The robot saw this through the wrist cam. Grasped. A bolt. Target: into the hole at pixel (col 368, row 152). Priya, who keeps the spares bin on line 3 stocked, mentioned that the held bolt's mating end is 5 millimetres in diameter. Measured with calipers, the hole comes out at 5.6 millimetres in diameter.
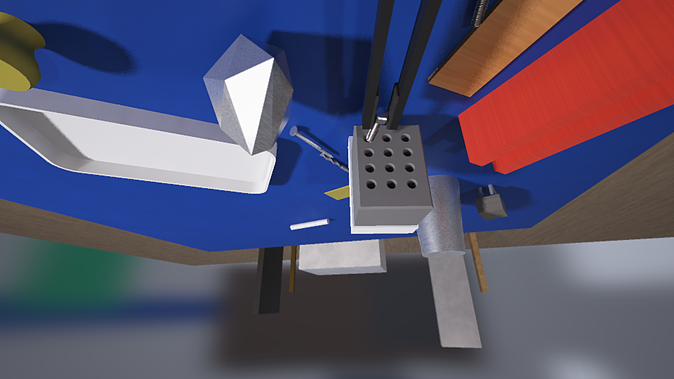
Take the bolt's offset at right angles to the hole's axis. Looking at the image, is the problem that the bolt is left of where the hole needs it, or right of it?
It's left of it.

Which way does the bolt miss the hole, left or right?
left

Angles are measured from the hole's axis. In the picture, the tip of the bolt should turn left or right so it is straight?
right

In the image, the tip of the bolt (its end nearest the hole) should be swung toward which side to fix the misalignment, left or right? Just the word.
right

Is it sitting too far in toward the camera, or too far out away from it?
Too far out away from it

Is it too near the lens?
No

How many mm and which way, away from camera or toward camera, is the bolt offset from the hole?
5.2 mm away from the camera.
